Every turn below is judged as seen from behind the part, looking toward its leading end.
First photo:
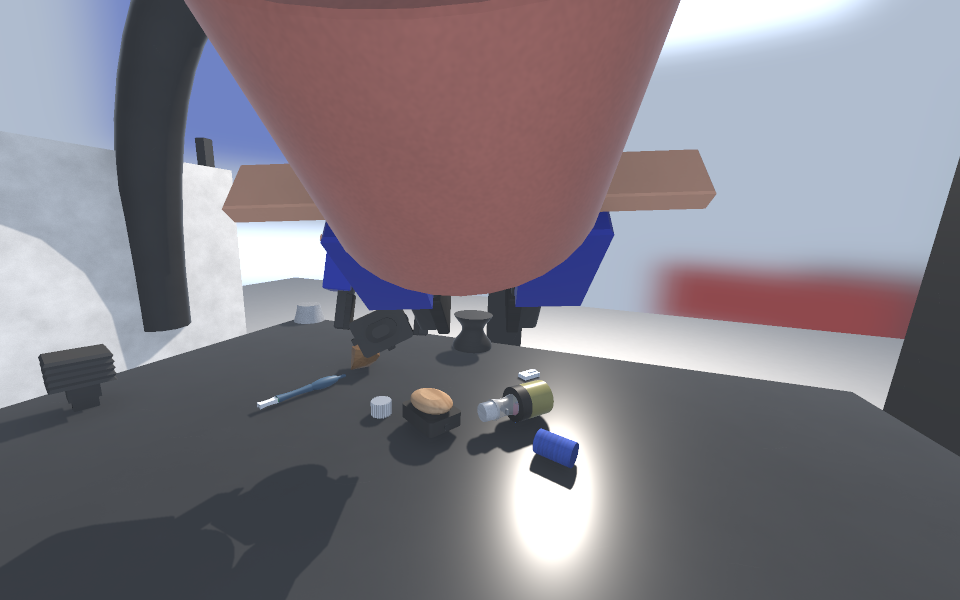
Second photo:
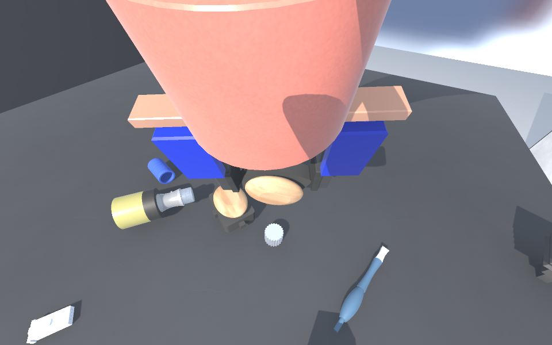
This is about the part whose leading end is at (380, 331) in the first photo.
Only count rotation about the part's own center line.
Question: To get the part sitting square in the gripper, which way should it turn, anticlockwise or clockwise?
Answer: anticlockwise

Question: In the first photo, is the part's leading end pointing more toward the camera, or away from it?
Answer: toward
